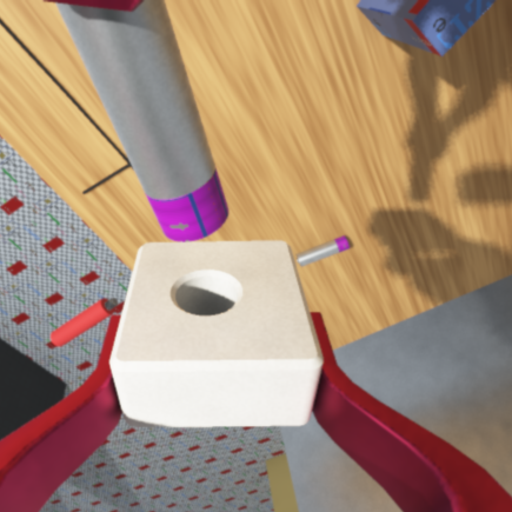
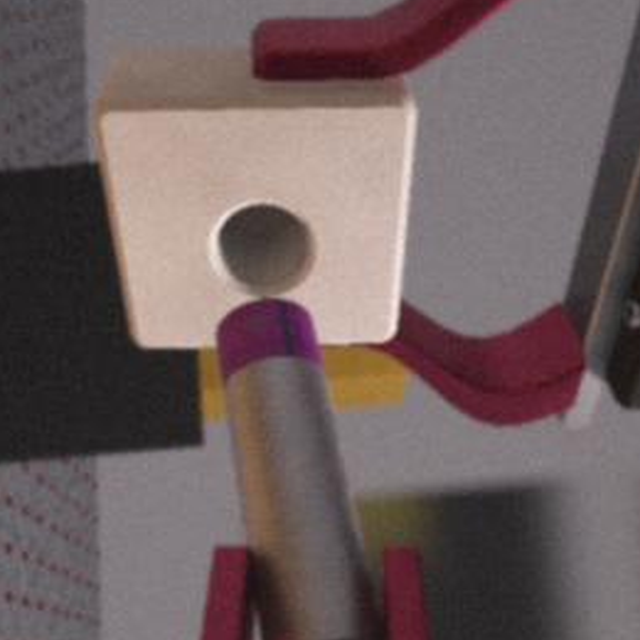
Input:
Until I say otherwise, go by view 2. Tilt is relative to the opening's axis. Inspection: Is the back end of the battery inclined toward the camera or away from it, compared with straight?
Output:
The back end is inclined 15° away from the camera.
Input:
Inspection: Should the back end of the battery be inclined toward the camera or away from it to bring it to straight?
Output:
The back end should be inclined 15° toward the camera.
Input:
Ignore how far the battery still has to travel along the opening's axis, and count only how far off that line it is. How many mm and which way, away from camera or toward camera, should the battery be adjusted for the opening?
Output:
1.7 mm toward the camera.
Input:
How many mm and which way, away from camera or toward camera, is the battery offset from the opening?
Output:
1.7 mm away from the camera.
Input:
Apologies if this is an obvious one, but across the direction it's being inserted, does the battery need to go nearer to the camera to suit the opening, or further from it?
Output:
nearer
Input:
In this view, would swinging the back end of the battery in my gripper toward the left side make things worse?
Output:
No
